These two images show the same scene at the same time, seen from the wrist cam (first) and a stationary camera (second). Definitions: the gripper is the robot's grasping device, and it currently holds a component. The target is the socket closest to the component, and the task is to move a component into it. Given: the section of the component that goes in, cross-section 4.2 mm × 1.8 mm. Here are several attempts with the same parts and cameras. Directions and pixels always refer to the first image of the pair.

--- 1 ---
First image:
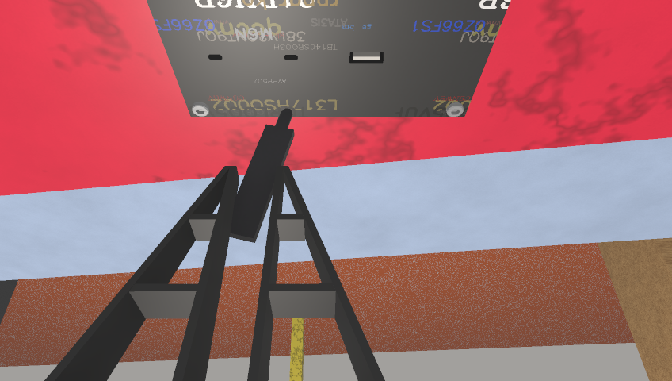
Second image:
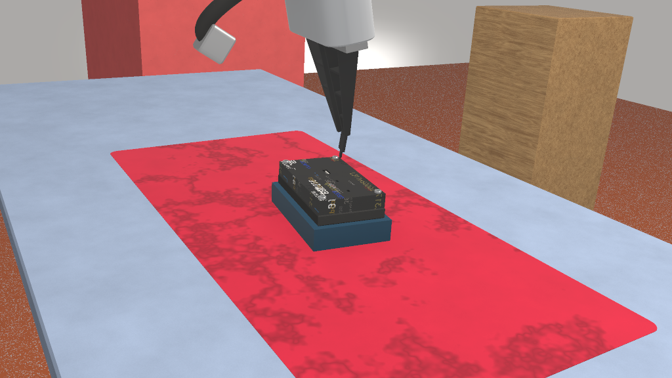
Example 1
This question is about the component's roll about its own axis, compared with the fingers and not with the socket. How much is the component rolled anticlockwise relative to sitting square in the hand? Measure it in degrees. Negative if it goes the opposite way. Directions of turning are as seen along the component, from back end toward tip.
0.1

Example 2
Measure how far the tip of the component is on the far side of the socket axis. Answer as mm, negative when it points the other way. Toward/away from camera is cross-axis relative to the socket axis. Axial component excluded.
2

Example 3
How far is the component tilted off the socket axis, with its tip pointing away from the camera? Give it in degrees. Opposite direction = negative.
-2.3

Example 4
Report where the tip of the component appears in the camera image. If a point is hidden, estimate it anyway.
[288, 109]

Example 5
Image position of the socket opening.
[291, 57]

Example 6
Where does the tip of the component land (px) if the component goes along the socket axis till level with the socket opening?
[291, 61]

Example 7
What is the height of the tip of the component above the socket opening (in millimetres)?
23 mm

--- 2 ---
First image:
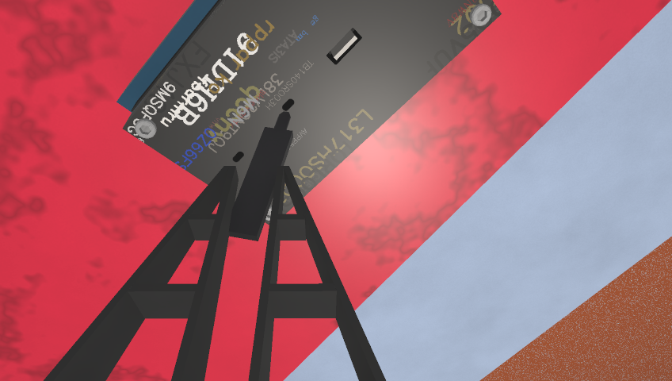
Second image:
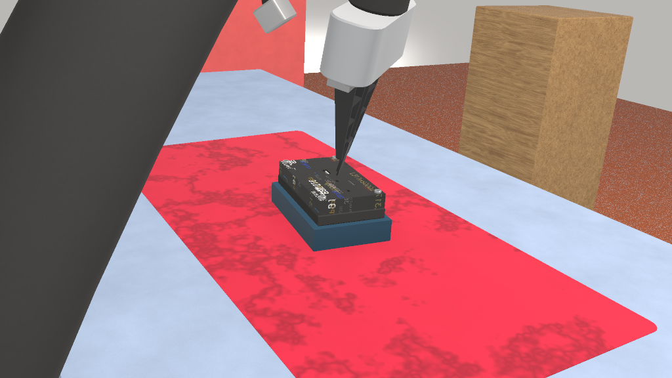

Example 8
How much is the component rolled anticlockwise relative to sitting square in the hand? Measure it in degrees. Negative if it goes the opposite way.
1.0

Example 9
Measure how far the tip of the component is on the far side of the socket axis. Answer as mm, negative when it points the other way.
0

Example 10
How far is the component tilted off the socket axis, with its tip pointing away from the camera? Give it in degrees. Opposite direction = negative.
-19.5

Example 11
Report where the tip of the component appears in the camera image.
[286, 112]

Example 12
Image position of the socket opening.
[288, 104]

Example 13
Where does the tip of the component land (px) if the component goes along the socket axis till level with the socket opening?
[285, 105]

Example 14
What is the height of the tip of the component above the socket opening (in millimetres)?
6 mm

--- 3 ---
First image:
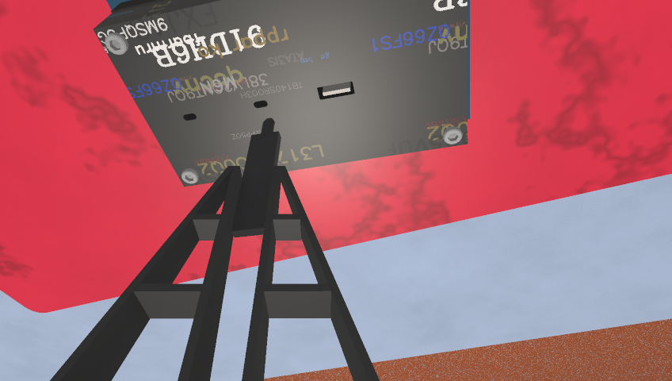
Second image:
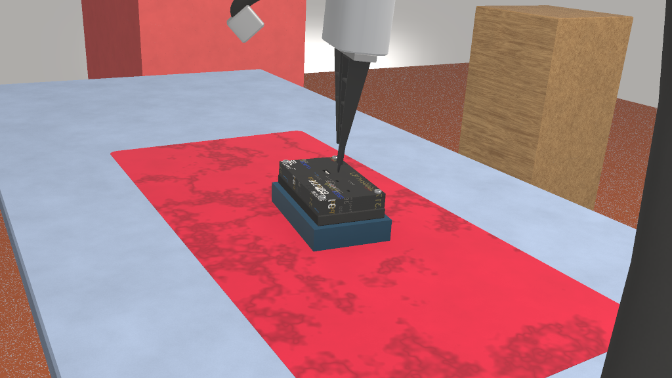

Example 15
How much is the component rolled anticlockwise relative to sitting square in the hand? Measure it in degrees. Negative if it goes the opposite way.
11.6

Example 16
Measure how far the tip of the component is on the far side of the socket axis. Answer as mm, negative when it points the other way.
0

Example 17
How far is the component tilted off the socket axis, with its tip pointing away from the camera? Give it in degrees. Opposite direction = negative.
-5.4

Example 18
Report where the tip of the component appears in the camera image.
[269, 119]

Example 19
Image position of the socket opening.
[260, 104]

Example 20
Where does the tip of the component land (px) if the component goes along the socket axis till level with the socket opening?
[272, 108]

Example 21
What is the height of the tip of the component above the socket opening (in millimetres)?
7 mm
